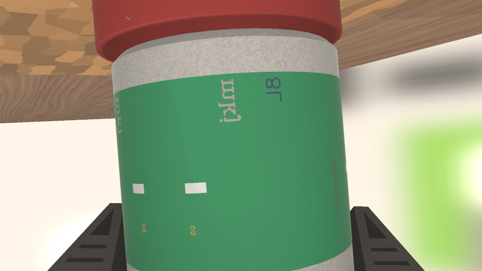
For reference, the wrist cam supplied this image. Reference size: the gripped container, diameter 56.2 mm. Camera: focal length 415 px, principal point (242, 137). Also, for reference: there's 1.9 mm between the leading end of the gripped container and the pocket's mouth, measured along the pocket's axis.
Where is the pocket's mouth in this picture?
(220, 49)
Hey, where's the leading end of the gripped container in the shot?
(224, 56)
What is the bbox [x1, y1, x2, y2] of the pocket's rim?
[101, 15, 336, 70]
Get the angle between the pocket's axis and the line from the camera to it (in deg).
78°
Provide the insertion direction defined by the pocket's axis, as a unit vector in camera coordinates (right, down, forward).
[-0.08, -1.00, 0.00]
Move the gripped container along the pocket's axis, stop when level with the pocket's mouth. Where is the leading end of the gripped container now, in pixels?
(224, 48)
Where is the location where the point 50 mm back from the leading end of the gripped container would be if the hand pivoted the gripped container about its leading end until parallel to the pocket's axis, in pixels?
(239, 249)
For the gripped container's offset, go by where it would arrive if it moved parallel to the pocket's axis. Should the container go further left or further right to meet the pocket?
left
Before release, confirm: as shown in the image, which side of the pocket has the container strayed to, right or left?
Right
